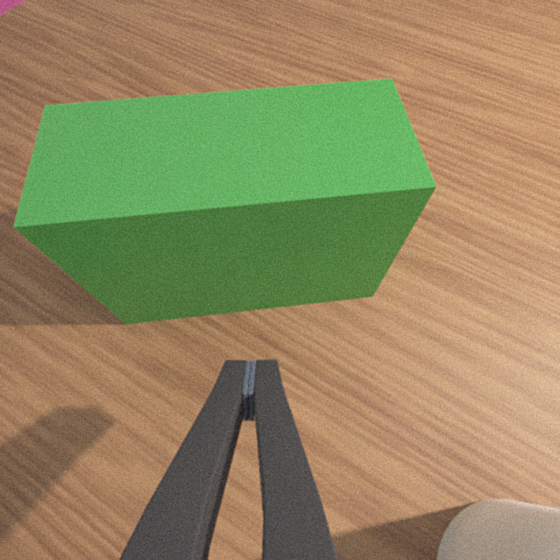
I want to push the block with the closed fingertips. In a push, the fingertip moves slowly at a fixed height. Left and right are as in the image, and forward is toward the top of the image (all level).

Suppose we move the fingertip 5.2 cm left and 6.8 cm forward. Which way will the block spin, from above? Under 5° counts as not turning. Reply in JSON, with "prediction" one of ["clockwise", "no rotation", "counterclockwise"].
{"prediction": "clockwise"}

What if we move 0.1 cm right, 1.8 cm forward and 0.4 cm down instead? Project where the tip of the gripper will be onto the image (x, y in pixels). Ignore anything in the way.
[257, 329]

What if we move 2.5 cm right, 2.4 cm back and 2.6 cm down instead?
[314, 444]

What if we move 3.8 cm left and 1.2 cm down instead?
[160, 379]

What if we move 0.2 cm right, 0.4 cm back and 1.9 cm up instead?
[252, 372]

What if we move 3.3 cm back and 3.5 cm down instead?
[254, 470]

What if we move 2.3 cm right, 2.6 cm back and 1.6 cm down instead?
[313, 450]

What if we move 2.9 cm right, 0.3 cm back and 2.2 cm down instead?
[322, 390]

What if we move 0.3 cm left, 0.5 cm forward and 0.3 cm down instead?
[246, 361]
